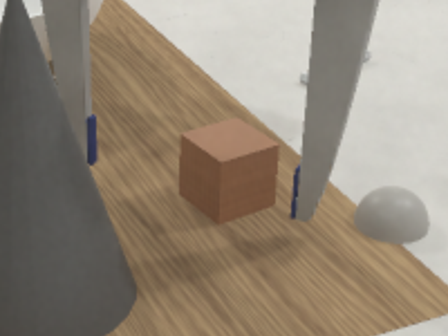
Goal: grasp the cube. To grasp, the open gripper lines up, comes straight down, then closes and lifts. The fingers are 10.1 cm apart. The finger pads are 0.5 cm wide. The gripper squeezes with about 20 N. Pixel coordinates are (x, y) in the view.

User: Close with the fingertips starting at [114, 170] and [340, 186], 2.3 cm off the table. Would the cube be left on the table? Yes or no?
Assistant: Yes
